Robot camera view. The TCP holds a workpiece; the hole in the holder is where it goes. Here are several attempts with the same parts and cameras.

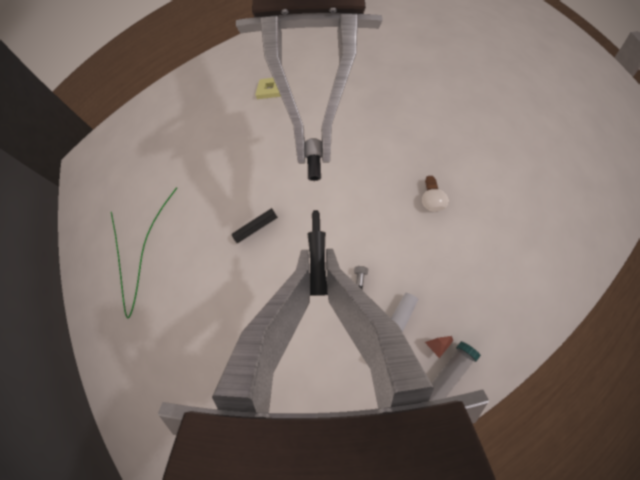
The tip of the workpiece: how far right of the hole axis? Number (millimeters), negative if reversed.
0.0
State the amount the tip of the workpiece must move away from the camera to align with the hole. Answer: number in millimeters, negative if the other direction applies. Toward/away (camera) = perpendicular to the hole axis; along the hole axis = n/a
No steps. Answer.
-0.4
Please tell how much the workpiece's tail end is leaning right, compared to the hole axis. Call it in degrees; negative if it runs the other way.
0
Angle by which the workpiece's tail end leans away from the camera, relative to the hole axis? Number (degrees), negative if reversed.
0
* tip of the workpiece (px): [315, 210]

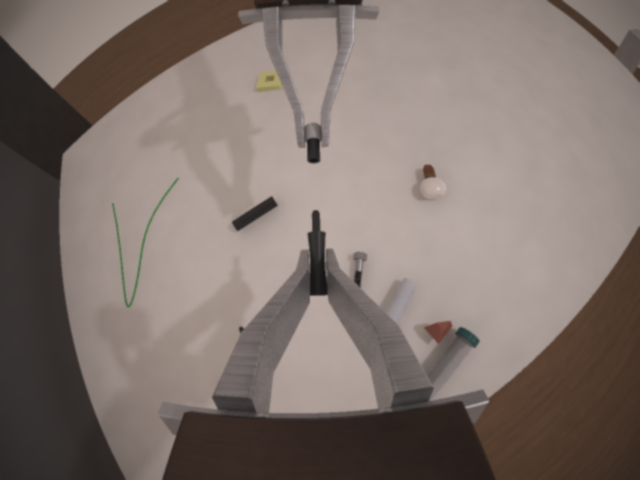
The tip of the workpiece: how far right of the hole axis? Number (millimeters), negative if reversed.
0.0
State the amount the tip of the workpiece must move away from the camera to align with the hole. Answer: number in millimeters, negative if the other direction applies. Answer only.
0.0
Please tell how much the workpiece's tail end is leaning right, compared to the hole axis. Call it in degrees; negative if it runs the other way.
0
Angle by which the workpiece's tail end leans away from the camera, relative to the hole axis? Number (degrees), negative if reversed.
0
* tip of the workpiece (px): [315, 210]

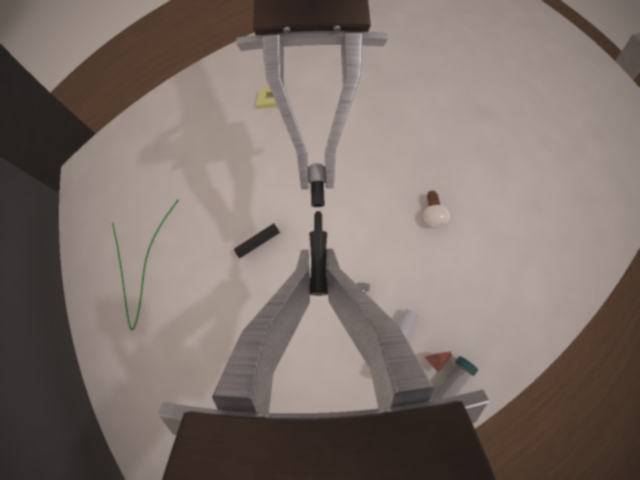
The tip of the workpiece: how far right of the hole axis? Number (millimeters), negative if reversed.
0.0
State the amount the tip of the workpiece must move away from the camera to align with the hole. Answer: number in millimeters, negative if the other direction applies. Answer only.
2.7
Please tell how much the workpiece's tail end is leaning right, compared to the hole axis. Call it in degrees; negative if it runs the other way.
-2
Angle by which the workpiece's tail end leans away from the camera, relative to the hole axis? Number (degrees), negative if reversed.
-6
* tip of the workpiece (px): [318, 211]

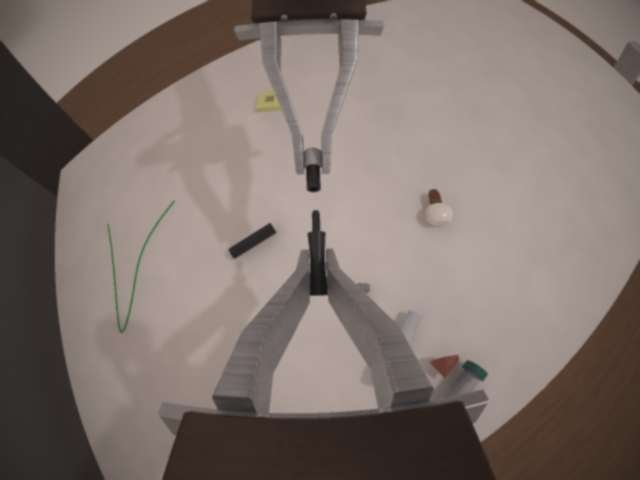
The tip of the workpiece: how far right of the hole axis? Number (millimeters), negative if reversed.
0.9
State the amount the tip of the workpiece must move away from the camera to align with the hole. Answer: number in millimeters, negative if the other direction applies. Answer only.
-7.3
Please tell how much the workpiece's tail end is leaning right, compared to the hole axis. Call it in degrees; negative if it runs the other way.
0
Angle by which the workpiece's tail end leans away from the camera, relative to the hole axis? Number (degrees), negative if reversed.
4
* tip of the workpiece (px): [315, 210]

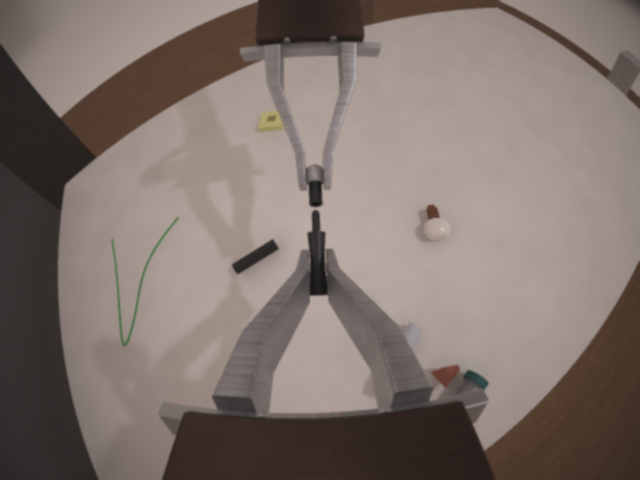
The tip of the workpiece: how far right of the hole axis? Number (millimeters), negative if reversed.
-0.4
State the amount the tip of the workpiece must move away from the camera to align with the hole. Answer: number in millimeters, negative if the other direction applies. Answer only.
3.5
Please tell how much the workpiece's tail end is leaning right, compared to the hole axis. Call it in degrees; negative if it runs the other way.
0
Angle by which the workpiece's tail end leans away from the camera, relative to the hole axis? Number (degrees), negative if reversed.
7
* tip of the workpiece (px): [315, 210]

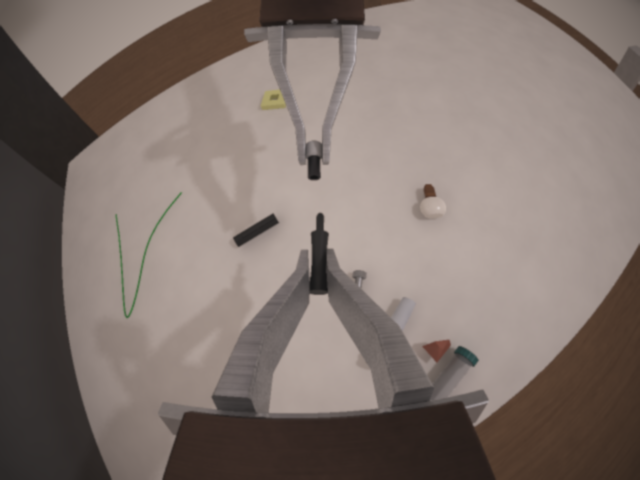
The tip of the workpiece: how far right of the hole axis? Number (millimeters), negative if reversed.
3.8
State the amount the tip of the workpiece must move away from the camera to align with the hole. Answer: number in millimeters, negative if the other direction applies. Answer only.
-1.4
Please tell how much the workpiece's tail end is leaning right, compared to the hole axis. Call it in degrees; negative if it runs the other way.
-2
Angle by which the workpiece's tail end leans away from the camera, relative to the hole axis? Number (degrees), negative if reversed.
-8
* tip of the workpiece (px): [320, 213]

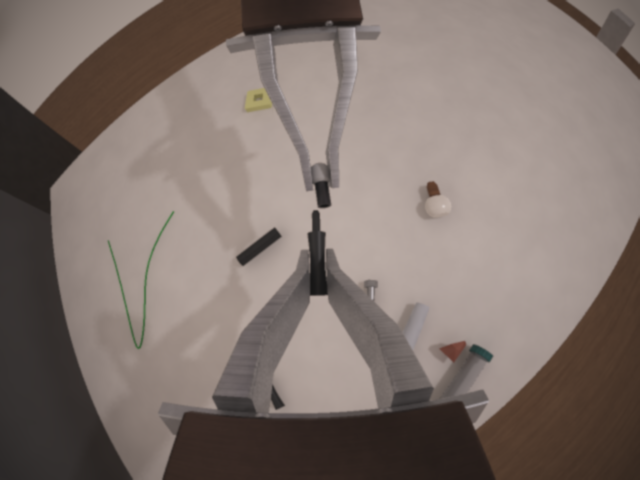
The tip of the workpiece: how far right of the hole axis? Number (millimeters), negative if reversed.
-6.0
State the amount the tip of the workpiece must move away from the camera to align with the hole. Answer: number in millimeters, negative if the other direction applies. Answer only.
1.7
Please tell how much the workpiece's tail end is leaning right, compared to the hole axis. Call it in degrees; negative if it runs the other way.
-5
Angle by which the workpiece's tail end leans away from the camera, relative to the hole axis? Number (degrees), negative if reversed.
-1
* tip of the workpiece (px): [315, 210]

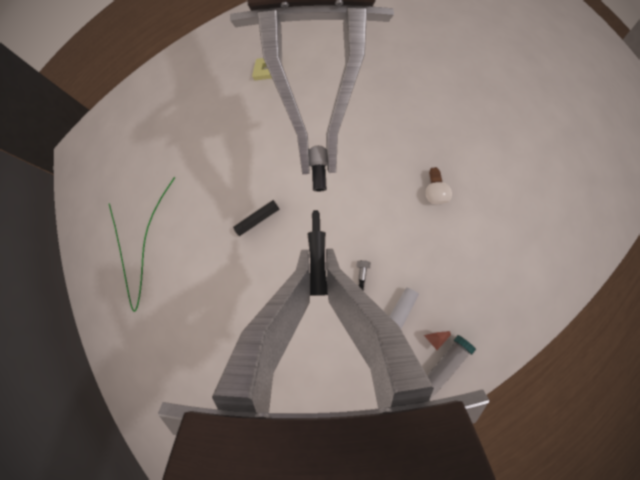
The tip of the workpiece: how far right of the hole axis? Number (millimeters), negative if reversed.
-3.2
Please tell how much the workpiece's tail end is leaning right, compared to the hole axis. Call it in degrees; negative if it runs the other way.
0
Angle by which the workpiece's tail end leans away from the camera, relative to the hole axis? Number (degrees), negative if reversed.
-7
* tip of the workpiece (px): [315, 210]
